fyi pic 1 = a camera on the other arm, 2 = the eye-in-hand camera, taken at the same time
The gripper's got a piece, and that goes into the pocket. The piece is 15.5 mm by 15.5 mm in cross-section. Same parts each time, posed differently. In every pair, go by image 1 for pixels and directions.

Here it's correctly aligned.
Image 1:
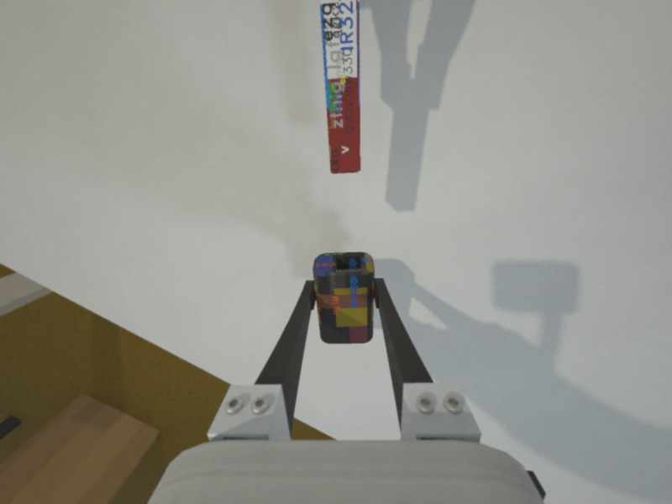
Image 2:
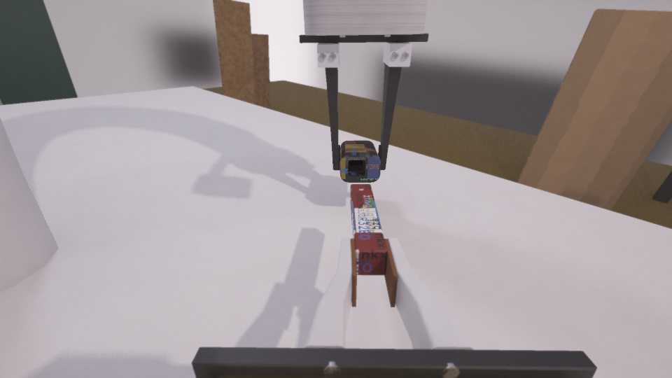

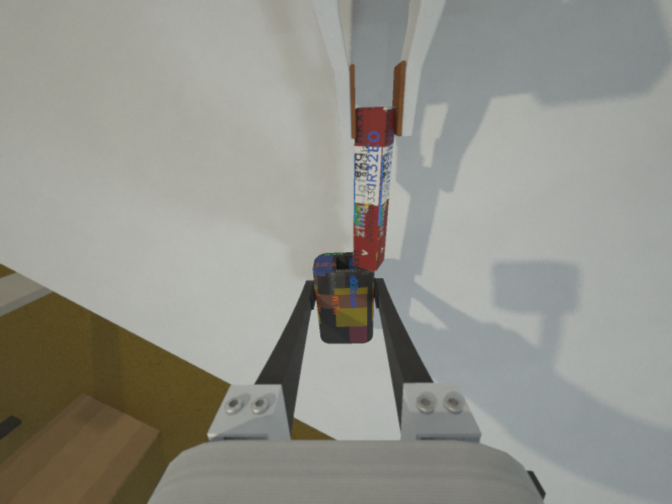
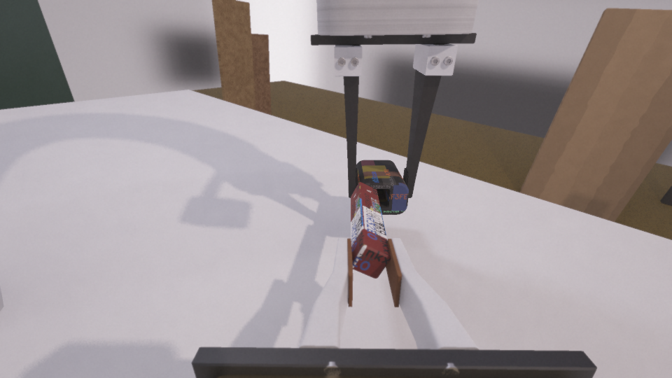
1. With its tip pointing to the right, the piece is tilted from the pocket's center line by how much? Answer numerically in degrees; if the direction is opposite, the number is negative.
-2
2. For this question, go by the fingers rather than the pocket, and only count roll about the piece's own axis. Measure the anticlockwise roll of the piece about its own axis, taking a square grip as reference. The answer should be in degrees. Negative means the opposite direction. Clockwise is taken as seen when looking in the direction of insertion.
-26
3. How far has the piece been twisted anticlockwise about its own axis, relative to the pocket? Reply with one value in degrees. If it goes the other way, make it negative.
-26
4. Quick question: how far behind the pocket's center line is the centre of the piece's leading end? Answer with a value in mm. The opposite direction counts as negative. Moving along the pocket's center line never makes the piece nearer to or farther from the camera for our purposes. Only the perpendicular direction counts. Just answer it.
-4.4
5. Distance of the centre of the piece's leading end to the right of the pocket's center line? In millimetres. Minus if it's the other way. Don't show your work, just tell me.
12.5

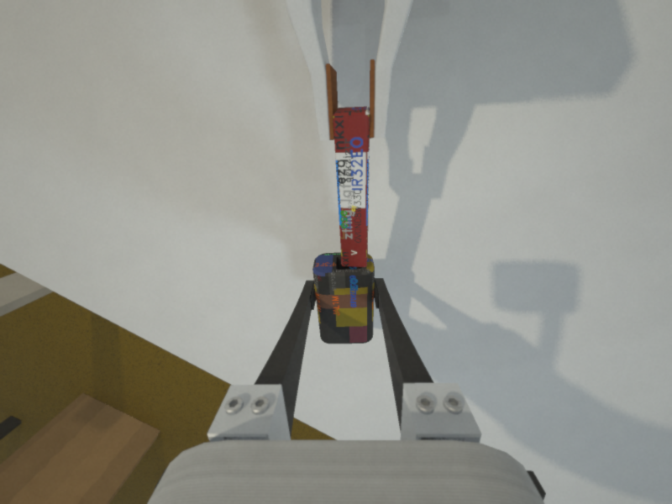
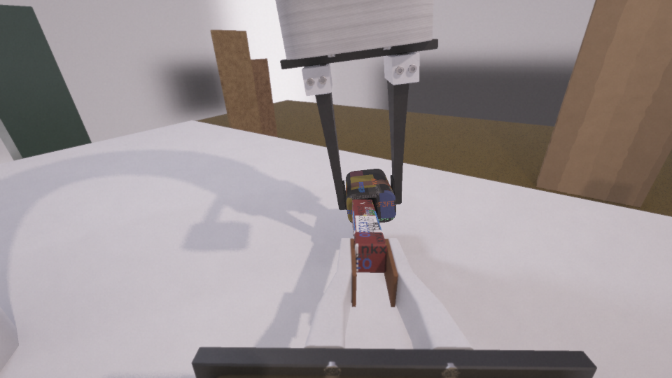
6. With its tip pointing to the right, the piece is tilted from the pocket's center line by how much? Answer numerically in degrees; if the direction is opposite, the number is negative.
0
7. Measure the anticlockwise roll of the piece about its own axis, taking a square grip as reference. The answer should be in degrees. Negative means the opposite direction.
0
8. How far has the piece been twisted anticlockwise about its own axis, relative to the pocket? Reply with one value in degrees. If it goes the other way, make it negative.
-6
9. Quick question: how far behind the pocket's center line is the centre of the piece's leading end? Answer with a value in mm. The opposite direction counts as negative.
-0.6
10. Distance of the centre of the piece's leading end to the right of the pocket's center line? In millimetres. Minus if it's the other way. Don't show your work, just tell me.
4.0
